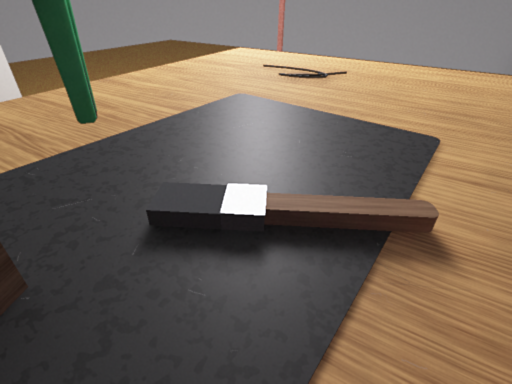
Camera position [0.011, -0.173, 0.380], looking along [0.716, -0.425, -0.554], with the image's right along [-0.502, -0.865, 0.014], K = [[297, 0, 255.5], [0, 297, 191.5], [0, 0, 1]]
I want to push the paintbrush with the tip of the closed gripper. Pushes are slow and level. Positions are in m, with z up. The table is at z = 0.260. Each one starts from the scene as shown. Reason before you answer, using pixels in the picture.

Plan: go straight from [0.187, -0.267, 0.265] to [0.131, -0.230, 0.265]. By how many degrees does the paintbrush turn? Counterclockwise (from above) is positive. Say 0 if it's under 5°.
Center of mass: [274, 208]
Path: [245, 172] to [234, 229]
Looking along the push, its line passes 0.023 m right of the center of mass.
Pushing on the right turns it counterclockwise.
Answer: 26

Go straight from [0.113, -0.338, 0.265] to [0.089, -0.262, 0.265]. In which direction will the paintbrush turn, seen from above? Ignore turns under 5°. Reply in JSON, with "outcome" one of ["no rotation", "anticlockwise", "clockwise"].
Center of mass: [274, 208]
Path: [385, 194] to [325, 256]
Looking along the push, its line passes 0.046 m left of the center of mass.
Pushing on the left turns it clockwise.
Answer: {"outcome": "clockwise"}

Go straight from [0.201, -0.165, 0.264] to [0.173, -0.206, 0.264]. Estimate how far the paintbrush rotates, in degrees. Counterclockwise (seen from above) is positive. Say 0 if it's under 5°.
Center of mass: [274, 208]
Path: [99, 202] to [172, 205]
The line of the push goes through the center of mass.
That leaves almost no lever to turn it.
Answer: 0

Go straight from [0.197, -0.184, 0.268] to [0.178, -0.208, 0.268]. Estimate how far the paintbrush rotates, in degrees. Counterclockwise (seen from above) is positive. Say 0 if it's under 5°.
Center of mass: [274, 208]
Path: [129, 192] to [173, 196]
The line of the push goes through the center of mass.
That leaves almost no lever to turn it.
Answer: 0

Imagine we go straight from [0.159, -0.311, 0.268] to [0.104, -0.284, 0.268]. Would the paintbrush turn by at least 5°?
Center of mass: [274, 208]
Path: [312, 171] to [336, 223]
Looking along the push, its line passes 0.035 m left of the center of mass.
Pushing on the left turns it clockwise.
Answer: Yes
